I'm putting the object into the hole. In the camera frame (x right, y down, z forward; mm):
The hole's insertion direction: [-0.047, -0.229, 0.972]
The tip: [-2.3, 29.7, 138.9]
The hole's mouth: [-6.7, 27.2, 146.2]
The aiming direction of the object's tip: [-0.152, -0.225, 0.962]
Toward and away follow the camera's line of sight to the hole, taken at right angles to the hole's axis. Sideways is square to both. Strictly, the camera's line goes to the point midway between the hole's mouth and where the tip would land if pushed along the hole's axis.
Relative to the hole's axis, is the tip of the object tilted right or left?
left
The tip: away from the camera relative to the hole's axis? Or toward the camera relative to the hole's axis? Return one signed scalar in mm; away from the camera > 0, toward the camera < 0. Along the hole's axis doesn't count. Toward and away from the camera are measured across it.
1
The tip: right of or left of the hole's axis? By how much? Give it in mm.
right, 4 mm
